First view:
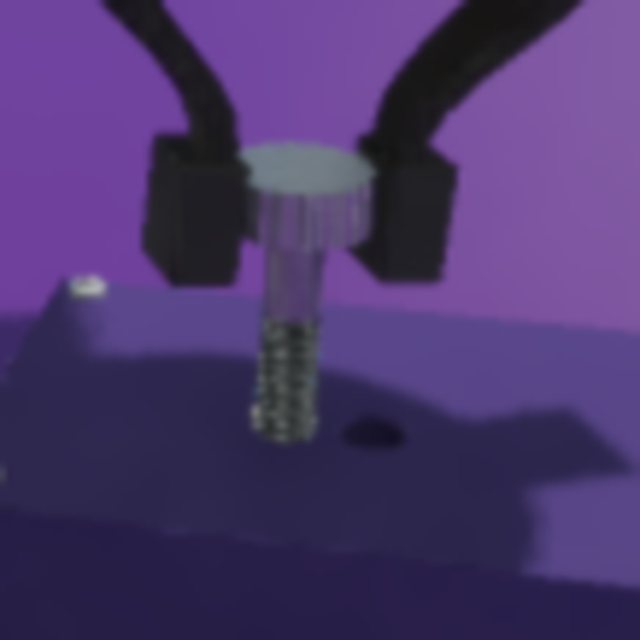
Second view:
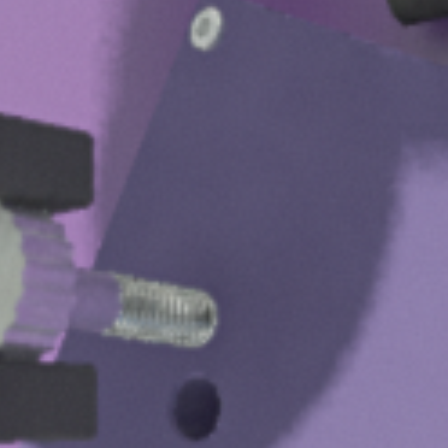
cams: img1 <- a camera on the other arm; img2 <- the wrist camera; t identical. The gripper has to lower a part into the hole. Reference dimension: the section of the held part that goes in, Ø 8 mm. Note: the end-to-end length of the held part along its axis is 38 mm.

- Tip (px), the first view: [284, 430]
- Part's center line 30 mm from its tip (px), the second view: [27, 289]
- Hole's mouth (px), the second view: [194, 408]
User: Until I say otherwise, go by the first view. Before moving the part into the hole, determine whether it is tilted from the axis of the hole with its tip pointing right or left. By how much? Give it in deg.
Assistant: Left, 1°
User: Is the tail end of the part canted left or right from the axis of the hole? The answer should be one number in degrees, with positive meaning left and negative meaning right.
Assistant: -1
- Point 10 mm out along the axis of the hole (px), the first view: [375, 364]
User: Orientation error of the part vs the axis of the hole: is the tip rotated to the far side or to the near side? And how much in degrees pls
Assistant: 0°
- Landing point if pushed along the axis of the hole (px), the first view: [283, 439]
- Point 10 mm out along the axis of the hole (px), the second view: [143, 401]
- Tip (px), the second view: [197, 319]
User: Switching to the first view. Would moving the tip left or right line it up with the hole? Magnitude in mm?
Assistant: Right, 12 mm
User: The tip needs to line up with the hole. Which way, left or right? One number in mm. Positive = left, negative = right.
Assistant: -12
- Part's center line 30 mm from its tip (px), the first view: [296, 223]
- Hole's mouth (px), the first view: [372, 431]
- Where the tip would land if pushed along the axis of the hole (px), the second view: [204, 320]
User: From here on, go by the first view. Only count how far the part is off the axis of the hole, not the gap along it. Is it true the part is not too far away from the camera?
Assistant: Yes
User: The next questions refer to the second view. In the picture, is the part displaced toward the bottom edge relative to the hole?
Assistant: No
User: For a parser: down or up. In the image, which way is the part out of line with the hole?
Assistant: up
